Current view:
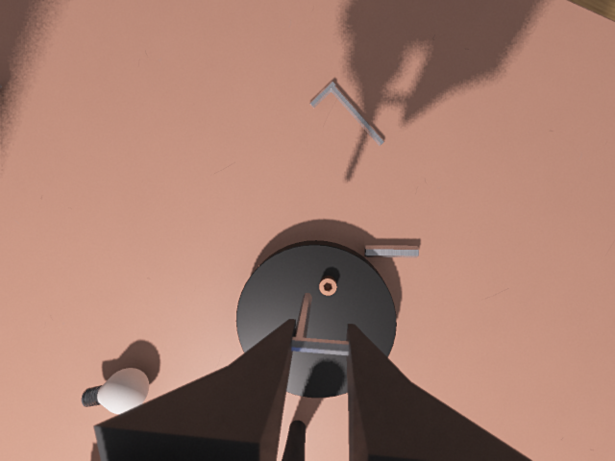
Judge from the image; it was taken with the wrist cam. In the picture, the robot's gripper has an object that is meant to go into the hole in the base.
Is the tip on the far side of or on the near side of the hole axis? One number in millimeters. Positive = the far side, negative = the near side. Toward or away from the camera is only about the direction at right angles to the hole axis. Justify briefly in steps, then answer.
Tip at [307, 296], hole at [327, 287]
Gap along the axis ≈ 38.1 mm
Pushed straight in, it lands at [311, 274]
Its miss has a component of 10.3 px to the near side
Scale that way ≈ 1.68 px/mm
Offset = 10.3 / 1.68 = 6.1 mm
Answer: -6.1
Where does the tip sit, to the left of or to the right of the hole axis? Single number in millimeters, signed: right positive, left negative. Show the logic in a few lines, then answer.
Tip at [307, 296], hole at [327, 287]
Gap along the axis ≈ 38.1 mm
Pushed straight in, it lands at [311, 274]
Its miss has a component of 17.2 px left
Scale that way ≈ 1.73 px/mm
Offset = 17.2 / 1.73 = 9.9 mm
Answer: -9.9
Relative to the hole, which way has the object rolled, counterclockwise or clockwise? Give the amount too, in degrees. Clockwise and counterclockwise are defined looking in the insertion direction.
Can't tell exactly from this view: probably between 12° clockwise and 21° counterclockwise. I'd look again from closer, or from another side.
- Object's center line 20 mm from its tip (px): [304, 313]
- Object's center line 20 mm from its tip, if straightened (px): [304, 313]
